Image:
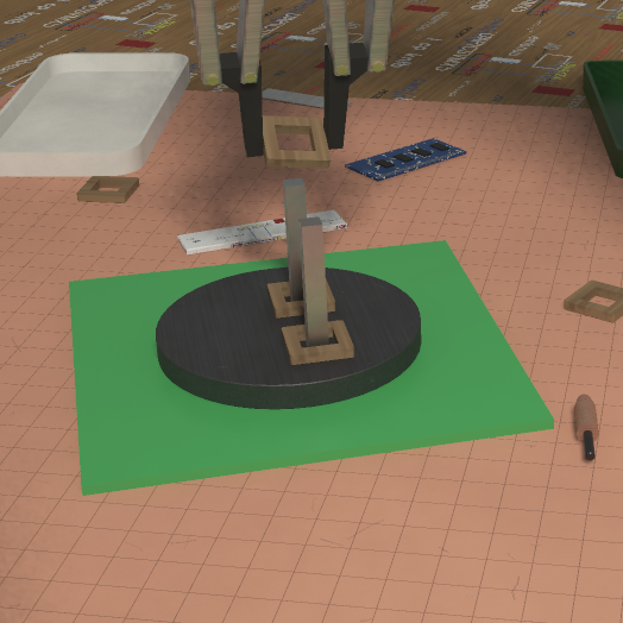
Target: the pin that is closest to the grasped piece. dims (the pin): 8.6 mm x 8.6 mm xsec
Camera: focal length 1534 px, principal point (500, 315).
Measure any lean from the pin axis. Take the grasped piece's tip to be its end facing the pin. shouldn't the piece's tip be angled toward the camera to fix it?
yes
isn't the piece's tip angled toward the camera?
no
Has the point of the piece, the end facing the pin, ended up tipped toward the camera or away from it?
Away from it
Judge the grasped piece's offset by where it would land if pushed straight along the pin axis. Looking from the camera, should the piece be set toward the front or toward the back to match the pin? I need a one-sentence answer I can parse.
It should be set toward the back.
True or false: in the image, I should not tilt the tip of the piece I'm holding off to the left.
True
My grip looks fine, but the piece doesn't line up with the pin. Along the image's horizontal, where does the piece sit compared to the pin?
To the right of it.
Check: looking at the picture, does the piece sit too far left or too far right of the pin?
Too far right
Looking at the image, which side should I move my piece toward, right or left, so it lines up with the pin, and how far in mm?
Left, 0.8 mm
